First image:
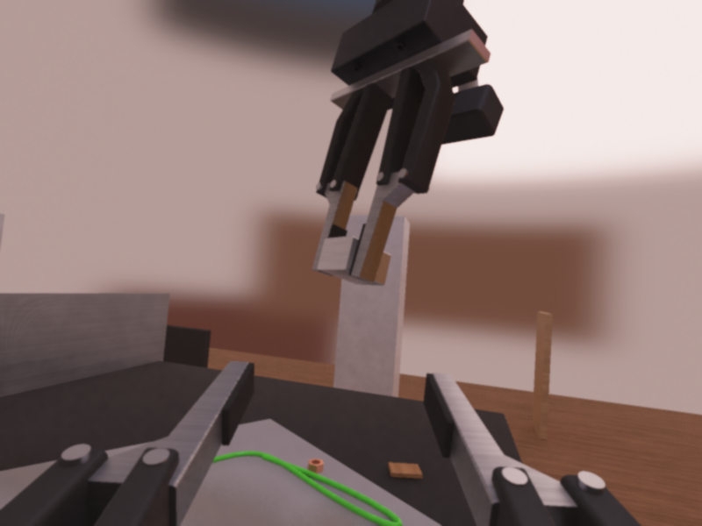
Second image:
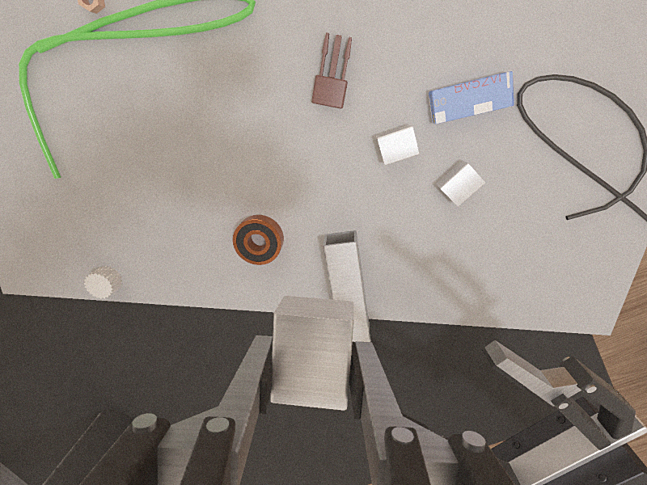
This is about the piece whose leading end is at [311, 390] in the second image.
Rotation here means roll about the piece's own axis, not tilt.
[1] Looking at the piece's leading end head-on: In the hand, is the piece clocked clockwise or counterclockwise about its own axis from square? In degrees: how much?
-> 5° counterclockwise
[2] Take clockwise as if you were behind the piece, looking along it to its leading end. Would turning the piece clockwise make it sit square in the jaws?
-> no
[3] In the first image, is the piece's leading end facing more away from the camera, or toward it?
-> toward
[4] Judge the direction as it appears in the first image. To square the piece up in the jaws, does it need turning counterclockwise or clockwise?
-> clockwise
